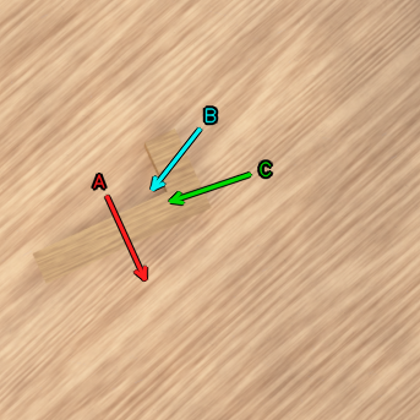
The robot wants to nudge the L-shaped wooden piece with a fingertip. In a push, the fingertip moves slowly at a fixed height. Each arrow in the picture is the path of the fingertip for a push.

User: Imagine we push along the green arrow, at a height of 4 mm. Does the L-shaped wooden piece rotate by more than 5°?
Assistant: No
